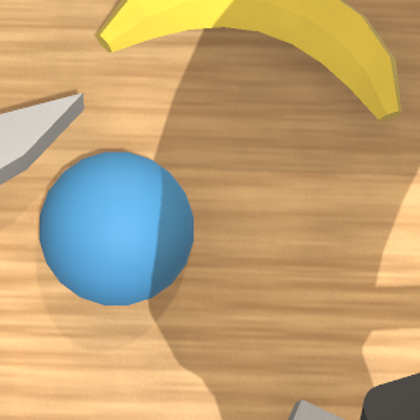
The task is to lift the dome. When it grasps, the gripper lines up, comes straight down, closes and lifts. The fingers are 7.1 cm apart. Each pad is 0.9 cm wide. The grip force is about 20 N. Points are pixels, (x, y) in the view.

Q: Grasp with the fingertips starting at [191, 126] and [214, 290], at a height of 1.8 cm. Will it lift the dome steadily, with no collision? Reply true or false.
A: false
